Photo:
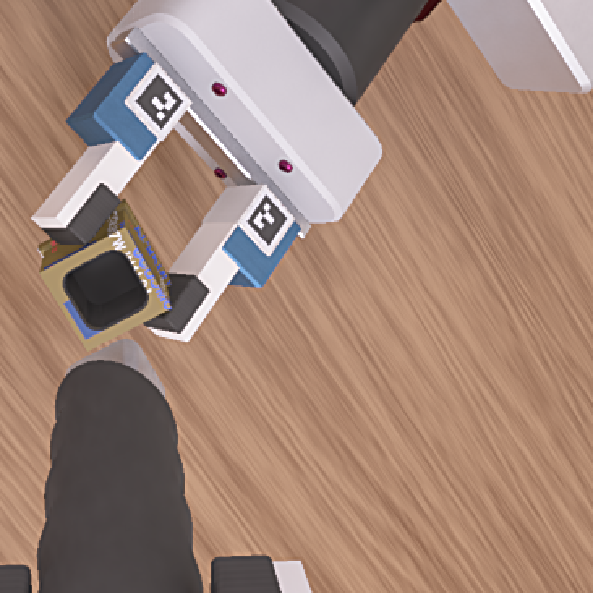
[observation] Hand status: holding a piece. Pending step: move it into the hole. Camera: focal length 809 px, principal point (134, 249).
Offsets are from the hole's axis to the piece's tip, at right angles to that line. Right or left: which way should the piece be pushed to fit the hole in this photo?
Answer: It should be pushed to the left.

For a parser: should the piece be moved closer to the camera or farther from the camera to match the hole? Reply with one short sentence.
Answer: It should be moved closer to the camera.

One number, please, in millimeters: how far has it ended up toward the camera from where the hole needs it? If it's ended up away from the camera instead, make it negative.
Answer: -2.1 mm

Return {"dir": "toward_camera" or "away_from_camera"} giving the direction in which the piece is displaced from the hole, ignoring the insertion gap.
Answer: {"dir": "away_from_camera"}
